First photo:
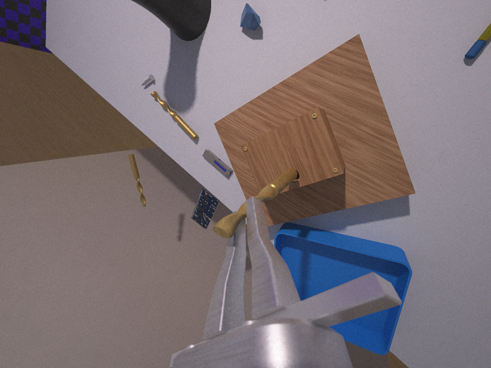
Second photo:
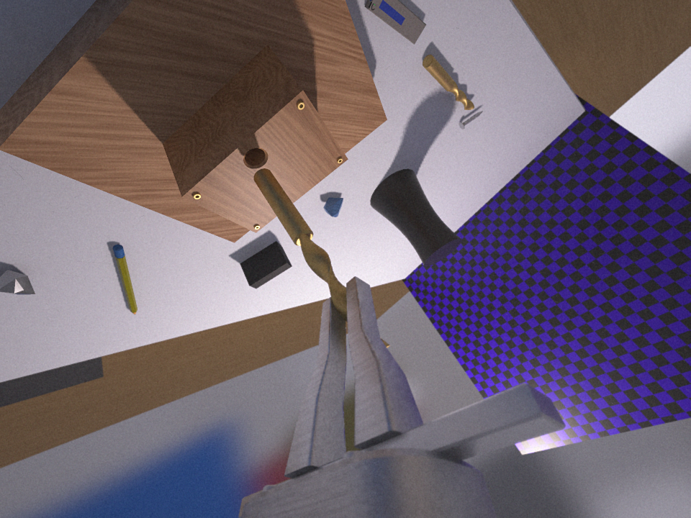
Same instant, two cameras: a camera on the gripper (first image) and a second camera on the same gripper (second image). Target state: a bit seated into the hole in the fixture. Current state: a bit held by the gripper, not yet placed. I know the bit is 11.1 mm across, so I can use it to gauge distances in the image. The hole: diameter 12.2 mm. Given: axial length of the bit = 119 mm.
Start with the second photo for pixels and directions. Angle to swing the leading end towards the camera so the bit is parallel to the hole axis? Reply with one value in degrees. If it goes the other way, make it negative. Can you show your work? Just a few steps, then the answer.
If it were straight, the bit would be seen about 45° from end-on
It's seen about 43° from end-on
Its rear end leans 45 - 43 = 2° towards the camera, so its leading end points away from the camera
=> 2

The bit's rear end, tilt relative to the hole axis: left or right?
Right

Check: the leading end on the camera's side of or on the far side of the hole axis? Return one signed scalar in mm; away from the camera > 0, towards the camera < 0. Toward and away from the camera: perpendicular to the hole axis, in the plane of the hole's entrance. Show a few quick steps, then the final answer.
The second photo: leading end at (262, 175), hole at (255, 158)
The first photo: leading end at (292, 173), hole at (293, 176)
Let g be the gap along the axis, d the offset away from the second photo's camera, and s the offset to the right in the second photo
s ≈ -1.6 mm
In the second photo it looks 9.5 mm out along the axis: 0.67 g + 0.74 d = 9.5
In the first photo it looks -1.0 mm out along the axis: 0.33 g - 0.61 d + 0.72 s = -1.0
Solving: g = 9.0 mm, d = 4.6 mm
=> 4.6

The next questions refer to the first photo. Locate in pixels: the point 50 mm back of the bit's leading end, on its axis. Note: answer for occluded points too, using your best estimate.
(272, 190)

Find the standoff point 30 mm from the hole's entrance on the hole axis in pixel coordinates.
(284, 183)

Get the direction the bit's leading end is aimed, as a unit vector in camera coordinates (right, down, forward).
[0.50, -0.30, 0.81]

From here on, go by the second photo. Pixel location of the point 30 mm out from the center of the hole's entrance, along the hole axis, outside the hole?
(275, 194)

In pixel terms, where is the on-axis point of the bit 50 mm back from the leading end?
(301, 234)

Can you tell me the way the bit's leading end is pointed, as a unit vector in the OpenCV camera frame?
[-0.53, -0.73, 0.43]

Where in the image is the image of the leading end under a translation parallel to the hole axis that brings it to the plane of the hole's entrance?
(256, 165)

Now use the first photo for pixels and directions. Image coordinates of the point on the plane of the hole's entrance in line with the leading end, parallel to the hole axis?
(294, 171)
